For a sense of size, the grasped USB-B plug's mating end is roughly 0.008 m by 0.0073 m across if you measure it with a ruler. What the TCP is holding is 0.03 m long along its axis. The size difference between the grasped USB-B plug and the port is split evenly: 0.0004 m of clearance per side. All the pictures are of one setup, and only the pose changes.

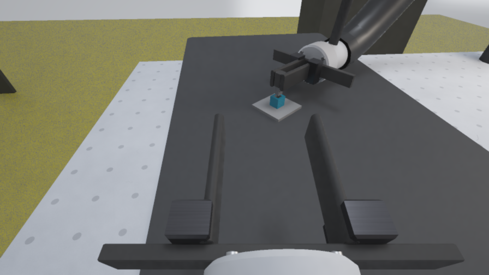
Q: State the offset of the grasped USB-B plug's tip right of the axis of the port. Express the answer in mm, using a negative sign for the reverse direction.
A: 0.0
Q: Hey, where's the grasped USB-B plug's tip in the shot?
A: (278, 94)
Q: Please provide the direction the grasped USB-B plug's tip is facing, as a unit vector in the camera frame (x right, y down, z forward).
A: [-0.01, 0.76, 0.65]

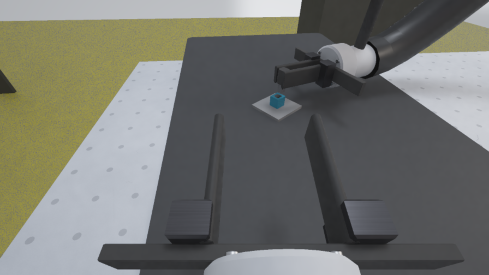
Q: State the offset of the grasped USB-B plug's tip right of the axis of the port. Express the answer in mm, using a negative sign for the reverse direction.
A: 2.8
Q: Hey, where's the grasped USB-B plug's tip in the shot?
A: (280, 91)
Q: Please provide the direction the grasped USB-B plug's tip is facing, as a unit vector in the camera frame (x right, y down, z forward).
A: [-0.04, 0.75, 0.66]

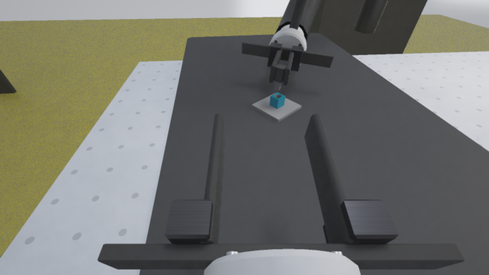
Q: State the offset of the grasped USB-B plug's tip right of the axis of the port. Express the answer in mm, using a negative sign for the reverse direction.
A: -2.1
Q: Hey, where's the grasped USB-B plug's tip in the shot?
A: (277, 88)
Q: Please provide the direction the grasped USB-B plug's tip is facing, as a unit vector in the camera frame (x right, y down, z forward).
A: [-0.06, 0.73, 0.69]
